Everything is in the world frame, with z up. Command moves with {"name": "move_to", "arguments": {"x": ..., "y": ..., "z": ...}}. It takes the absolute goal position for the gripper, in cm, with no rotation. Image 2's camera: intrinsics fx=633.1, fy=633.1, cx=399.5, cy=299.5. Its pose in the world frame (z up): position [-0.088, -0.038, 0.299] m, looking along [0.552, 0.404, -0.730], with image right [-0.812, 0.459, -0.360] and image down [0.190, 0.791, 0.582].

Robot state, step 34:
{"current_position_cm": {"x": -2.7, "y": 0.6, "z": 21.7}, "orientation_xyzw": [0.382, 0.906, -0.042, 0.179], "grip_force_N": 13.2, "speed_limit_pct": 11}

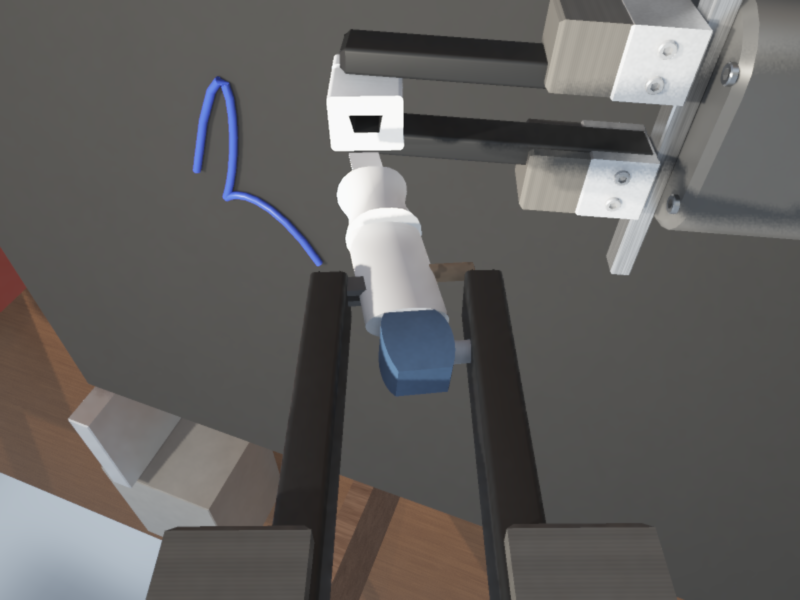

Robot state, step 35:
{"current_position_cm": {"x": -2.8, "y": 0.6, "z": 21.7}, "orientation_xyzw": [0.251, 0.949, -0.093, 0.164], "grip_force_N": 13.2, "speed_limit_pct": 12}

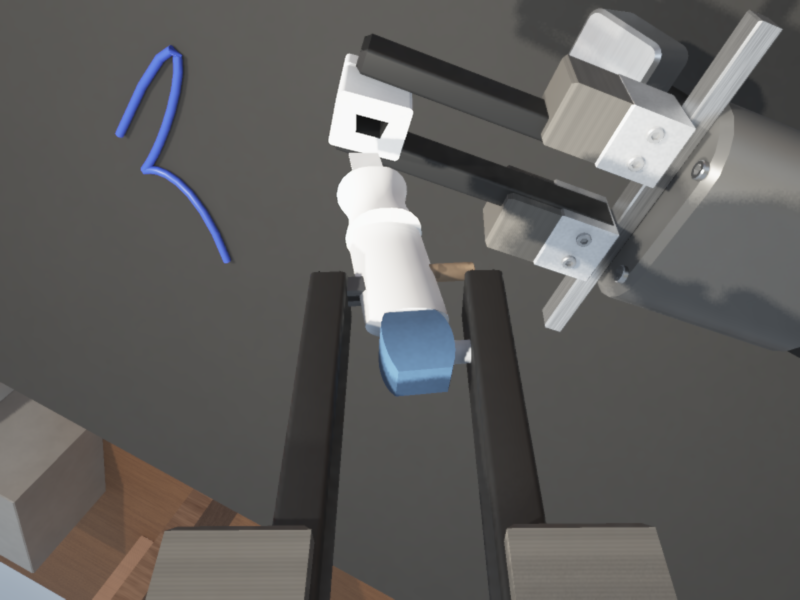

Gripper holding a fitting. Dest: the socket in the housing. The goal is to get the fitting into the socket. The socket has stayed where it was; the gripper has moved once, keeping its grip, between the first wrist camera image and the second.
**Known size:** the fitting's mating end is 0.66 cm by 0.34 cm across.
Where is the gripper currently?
{"x": -2.8, "y": 0.6, "z": 21.7}
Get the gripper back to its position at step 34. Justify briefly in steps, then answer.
Now at {"x": -2.8, "y": 0.6, "z": 21.7}
Move by {"x": 0.1, "y": 0.0, "z": 0.0}
x: -2.8 + 0.1 = -2.7
y: 0.6 + 0.0 = 0.6
z: 21.7 + 0.0 = 21.7
Final answer: {"name": "move_to", "arguments": {"x": -2.7, "y": 0.6, "z": 21.7}}
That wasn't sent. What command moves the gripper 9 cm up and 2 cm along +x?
{"name": "move_to", "arguments": {"x": -0.8, "y": 0.6, "z": 30.7}}
